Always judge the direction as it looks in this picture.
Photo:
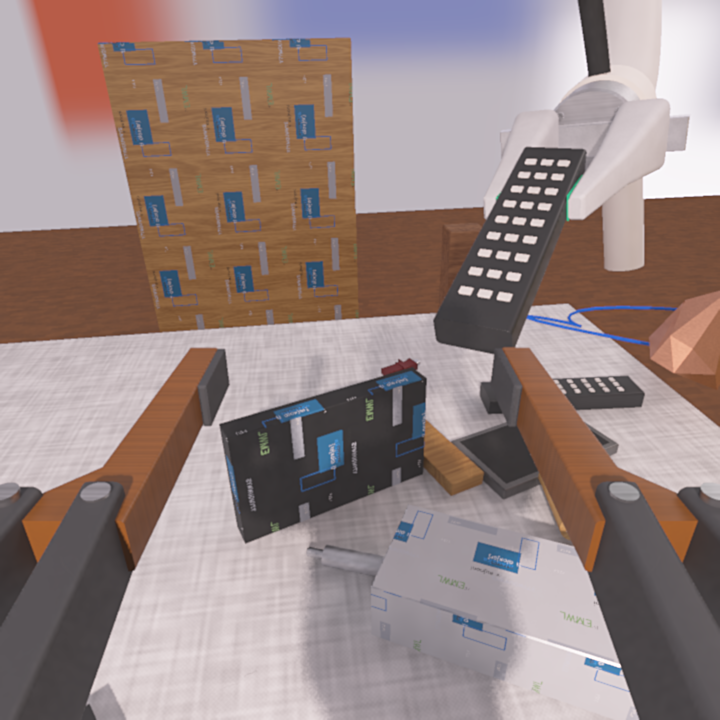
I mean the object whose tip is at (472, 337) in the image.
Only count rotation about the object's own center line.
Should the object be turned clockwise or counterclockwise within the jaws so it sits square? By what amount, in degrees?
counterclockwise, 7°

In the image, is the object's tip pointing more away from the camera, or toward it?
toward
